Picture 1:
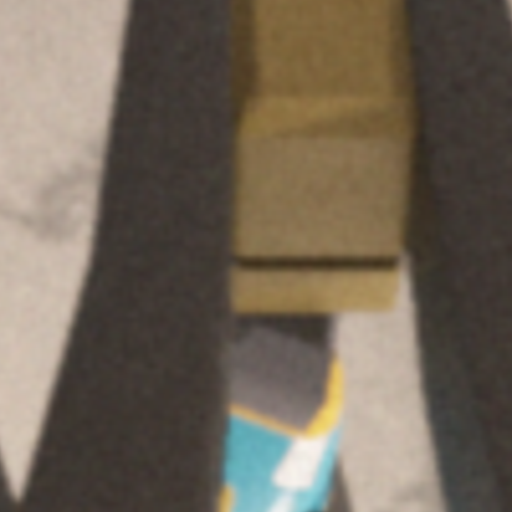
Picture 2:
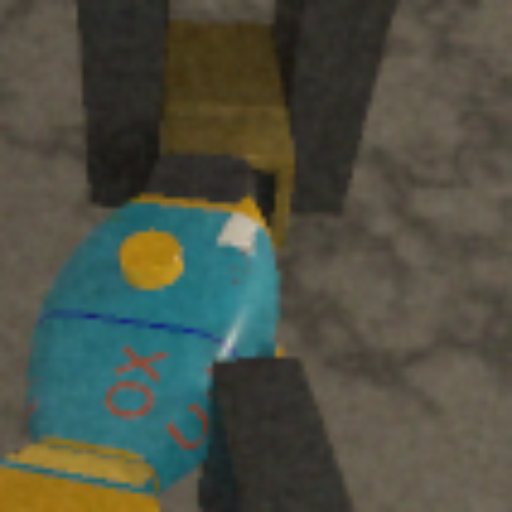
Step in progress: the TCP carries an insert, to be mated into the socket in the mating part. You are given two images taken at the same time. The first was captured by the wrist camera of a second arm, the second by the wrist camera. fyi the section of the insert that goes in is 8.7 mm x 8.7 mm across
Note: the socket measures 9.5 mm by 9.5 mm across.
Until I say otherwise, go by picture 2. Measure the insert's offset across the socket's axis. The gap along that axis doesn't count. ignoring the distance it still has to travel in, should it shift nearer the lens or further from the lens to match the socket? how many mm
further from the lens, 5 mm

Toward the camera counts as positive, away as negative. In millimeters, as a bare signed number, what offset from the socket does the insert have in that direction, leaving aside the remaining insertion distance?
5

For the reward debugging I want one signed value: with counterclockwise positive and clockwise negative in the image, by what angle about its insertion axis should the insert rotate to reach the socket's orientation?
-12°
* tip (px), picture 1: (297, 305)
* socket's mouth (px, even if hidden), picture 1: (308, 236)
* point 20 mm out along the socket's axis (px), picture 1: (300, 369)
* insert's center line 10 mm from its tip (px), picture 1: (251, 370)
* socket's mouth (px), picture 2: (225, 205)
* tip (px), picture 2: (219, 176)
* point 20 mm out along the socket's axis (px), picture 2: (242, 362)
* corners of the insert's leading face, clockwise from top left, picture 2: (189, 151), (243, 156), (249, 201), (196, 195)
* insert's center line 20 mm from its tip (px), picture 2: (158, 320)
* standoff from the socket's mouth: 1 mm
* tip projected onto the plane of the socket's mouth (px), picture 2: (218, 168)
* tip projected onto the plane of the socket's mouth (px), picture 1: (297, 296)
